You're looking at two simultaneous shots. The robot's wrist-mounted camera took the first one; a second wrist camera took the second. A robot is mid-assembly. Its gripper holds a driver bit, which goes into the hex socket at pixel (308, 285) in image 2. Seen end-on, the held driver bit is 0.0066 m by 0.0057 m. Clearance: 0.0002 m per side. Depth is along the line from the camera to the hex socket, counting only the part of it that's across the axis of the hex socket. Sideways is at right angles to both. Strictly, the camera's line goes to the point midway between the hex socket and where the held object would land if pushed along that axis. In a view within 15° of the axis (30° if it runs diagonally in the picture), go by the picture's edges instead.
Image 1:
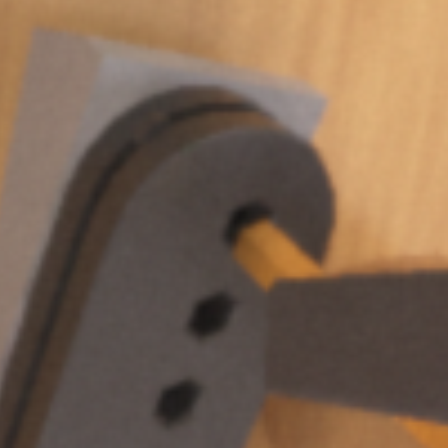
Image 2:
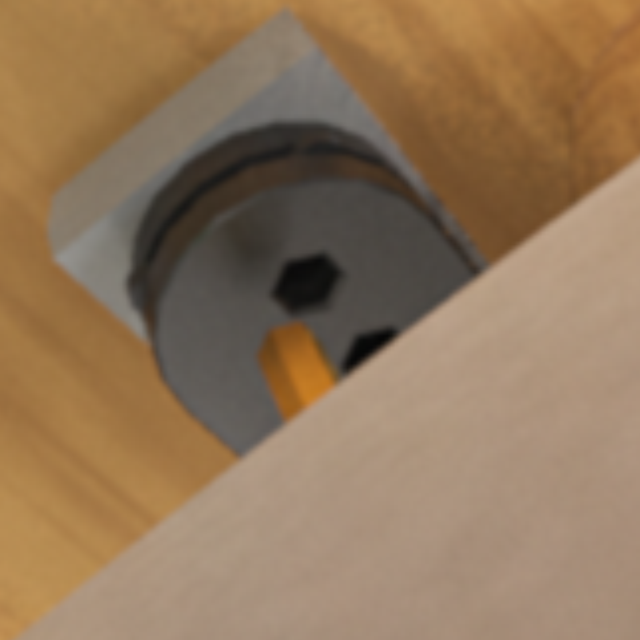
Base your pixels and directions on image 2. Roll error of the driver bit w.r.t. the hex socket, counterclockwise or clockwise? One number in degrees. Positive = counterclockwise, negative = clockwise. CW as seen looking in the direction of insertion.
0
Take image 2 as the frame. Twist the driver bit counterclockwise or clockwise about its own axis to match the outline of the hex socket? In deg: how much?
0°
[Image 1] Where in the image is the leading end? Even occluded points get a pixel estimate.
(255, 244)
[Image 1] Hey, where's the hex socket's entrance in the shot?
(250, 227)
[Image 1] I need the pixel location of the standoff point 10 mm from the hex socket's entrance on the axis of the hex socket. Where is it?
(292, 266)
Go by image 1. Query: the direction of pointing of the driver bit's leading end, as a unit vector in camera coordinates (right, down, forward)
[-0.57, -0.57, 0.59]
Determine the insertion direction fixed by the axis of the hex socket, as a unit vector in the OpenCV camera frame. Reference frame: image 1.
[-0.57, -0.57, 0.59]
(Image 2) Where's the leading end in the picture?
(287, 346)
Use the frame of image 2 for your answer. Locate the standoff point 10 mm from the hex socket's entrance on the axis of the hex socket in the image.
(337, 339)
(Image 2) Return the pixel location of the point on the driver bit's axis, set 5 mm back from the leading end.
(301, 375)
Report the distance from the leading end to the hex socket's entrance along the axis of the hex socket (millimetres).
7
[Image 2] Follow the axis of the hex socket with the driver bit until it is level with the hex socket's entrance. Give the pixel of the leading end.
(267, 305)
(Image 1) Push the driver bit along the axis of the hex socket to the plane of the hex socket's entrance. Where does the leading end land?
(224, 215)
